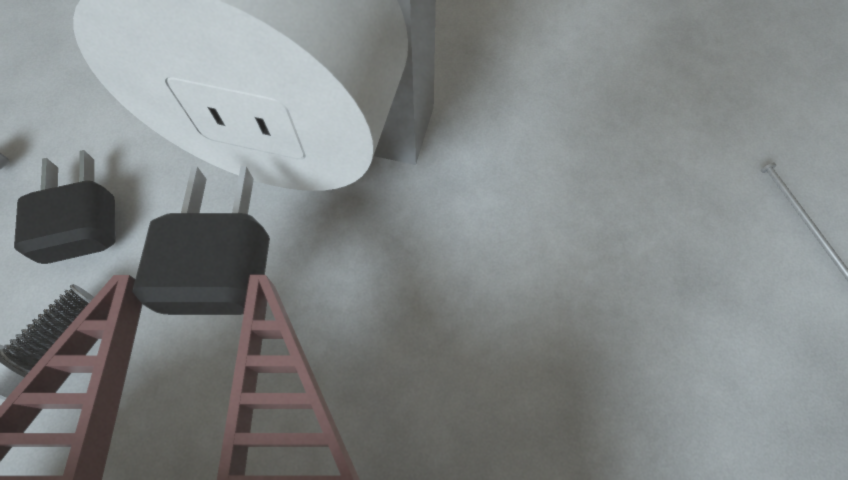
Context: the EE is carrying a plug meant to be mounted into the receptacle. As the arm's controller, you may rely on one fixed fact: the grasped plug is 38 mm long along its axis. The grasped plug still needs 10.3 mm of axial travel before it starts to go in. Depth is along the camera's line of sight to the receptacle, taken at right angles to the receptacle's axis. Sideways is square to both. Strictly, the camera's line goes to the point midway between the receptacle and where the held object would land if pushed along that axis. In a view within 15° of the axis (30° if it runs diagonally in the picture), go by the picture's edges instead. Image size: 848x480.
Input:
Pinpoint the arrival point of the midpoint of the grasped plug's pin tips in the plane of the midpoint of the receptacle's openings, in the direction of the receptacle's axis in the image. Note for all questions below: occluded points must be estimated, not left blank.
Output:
[238, 140]
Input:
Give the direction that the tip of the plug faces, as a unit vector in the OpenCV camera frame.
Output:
[0.00, -0.91, 0.42]
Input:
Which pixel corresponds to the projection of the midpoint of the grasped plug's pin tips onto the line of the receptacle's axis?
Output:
[223, 154]
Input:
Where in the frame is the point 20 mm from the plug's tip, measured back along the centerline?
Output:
[210, 240]
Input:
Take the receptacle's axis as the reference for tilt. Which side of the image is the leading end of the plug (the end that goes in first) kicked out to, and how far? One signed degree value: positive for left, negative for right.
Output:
12°
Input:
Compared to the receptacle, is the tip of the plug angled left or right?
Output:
Left.
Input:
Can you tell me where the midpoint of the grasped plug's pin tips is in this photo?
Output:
[223, 171]
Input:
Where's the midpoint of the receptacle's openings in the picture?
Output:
[239, 121]
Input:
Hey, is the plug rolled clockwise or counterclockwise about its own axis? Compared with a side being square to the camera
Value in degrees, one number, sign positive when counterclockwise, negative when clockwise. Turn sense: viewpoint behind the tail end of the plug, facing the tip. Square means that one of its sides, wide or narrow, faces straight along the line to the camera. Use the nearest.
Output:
+25
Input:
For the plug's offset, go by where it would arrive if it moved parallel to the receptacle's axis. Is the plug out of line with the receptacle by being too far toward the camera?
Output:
No
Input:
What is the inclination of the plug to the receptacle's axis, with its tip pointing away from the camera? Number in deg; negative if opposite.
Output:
+8
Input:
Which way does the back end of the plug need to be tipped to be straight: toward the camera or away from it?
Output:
The back end needs to be tipped away from the camera.
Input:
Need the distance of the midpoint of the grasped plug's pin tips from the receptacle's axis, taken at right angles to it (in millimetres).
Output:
9.9
